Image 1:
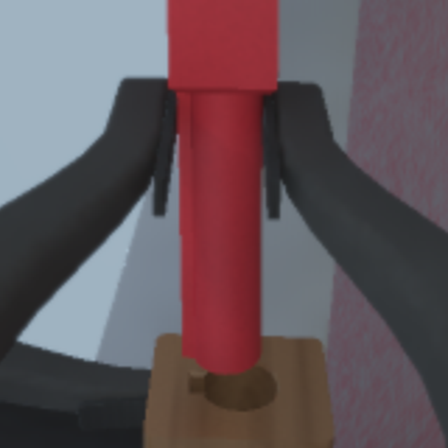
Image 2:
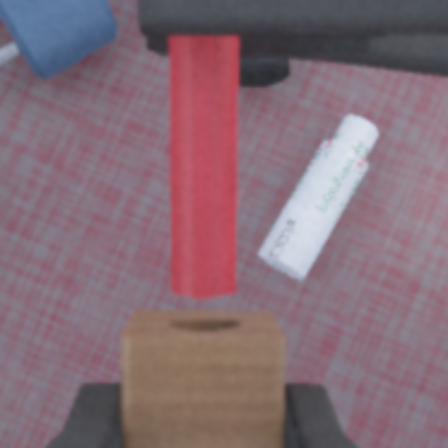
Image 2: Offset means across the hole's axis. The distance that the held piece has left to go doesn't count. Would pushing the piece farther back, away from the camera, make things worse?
No
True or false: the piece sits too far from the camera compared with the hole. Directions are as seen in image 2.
False
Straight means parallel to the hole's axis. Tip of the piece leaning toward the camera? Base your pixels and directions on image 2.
No
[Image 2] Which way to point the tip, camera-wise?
Toward the camera.
